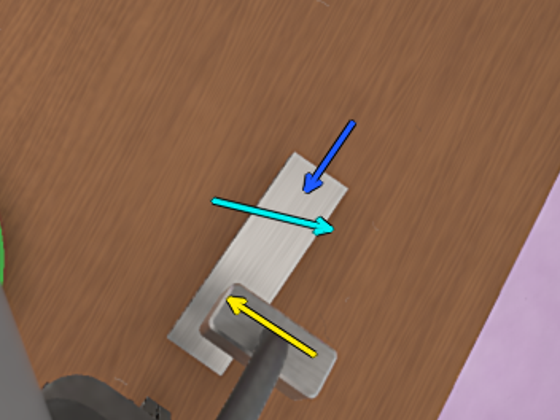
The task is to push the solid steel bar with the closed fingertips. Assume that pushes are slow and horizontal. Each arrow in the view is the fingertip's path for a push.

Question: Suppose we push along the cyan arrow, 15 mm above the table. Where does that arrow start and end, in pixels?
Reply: From [214, 200] to [329, 228]

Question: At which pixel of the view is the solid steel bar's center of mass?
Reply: [256, 262]

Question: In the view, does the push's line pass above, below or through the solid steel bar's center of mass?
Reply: Above it

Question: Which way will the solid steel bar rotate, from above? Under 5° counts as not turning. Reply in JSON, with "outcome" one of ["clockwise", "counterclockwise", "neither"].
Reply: {"outcome": "clockwise"}
